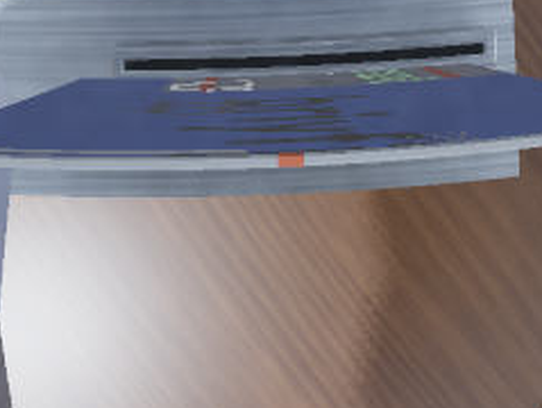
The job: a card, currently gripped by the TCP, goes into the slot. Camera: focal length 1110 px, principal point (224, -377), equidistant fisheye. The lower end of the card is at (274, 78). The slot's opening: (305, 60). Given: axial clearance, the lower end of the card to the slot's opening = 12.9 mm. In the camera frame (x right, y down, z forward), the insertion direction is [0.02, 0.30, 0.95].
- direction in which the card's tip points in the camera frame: [0.03, 0.34, 0.94]
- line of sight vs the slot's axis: 6°
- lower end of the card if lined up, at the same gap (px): (309, 68)
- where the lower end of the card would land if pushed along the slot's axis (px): (272, 69)

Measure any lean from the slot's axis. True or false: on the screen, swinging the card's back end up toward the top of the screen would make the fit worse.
True

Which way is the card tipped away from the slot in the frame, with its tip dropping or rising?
dropping

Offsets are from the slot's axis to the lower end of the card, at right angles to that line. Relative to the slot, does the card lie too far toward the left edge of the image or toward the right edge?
It lies too far toward the left edge.

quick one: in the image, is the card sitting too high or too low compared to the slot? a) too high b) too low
b
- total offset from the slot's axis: 5 mm
